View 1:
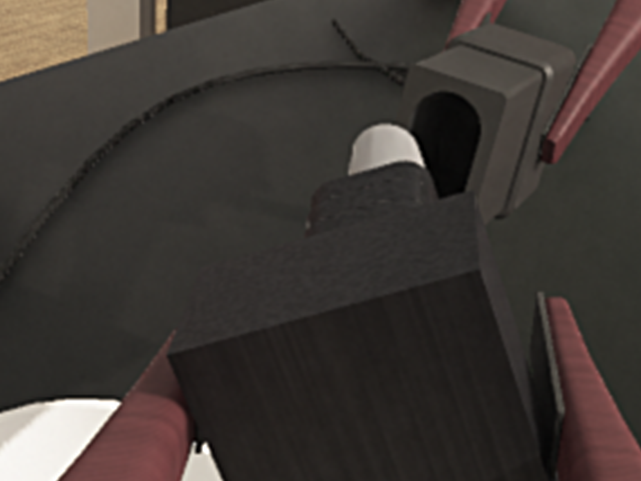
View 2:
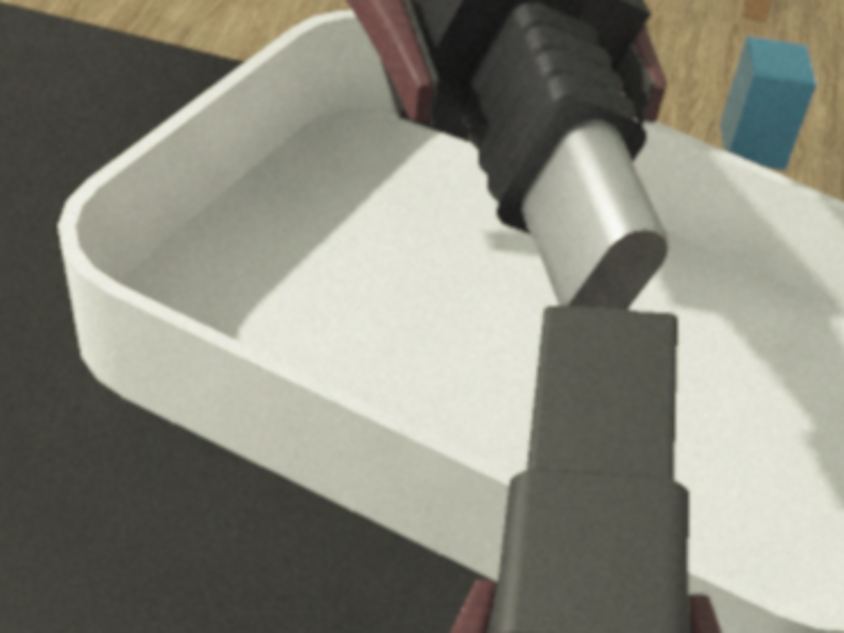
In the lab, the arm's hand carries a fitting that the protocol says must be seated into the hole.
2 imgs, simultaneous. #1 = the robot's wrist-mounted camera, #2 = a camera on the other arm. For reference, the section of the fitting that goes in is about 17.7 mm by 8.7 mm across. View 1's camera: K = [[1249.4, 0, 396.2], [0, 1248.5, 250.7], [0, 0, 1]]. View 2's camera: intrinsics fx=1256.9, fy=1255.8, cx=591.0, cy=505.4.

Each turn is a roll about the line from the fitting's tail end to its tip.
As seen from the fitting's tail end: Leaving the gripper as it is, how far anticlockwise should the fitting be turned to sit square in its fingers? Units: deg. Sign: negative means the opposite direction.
-22
